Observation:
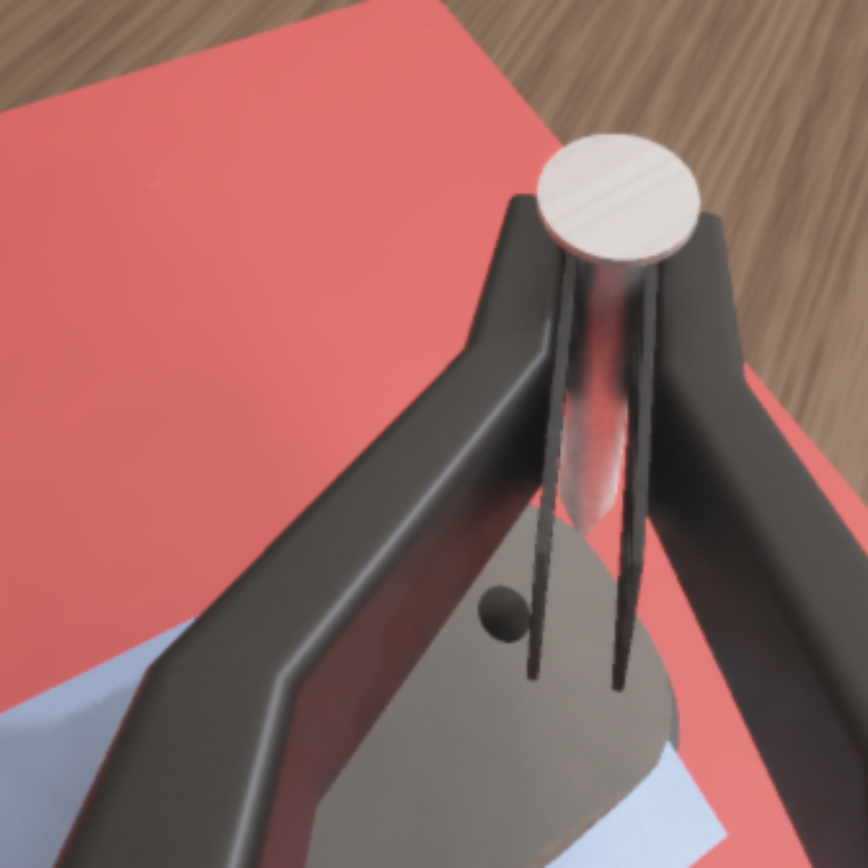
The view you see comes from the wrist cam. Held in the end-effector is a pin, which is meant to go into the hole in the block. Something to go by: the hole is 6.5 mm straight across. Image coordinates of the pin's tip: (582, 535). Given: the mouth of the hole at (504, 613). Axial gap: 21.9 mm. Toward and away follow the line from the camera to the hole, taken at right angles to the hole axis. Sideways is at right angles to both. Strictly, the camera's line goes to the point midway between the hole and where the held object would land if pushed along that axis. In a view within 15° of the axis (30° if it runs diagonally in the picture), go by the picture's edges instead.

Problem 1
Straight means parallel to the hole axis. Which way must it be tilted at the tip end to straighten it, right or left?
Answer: left
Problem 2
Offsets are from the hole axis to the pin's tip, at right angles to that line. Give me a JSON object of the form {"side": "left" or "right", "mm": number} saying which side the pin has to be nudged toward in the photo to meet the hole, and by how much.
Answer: {"side": "left", "mm": 1.0}
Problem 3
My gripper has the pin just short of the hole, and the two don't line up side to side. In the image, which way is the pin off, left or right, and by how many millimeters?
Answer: Right, 1.0 mm
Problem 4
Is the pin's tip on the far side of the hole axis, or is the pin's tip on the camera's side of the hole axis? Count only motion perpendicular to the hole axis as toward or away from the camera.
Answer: camera's side
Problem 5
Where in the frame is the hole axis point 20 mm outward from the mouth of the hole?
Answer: (572, 531)
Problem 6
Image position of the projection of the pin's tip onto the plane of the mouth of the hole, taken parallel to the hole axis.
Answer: (507, 625)
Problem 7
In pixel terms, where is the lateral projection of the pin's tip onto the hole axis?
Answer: (579, 523)
